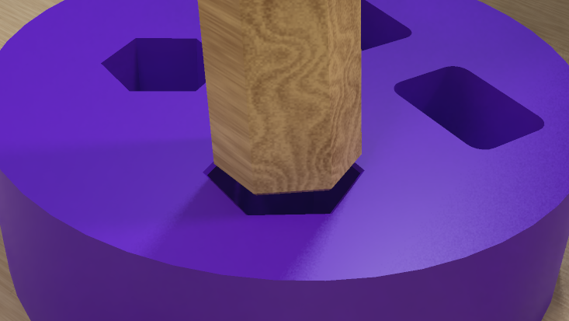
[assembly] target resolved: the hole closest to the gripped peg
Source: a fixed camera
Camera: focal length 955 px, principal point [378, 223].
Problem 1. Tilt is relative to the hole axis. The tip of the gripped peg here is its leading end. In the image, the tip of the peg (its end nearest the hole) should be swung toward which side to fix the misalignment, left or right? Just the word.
left

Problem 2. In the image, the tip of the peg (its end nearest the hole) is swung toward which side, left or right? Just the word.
right

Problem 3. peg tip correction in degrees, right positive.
-4.2

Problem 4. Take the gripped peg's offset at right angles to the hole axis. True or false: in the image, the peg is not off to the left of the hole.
True

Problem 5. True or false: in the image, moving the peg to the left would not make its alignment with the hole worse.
True

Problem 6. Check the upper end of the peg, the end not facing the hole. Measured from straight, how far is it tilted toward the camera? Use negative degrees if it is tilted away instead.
-6.0°

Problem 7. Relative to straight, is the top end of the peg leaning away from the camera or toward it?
It leans 6.0 degrees away from the camera.
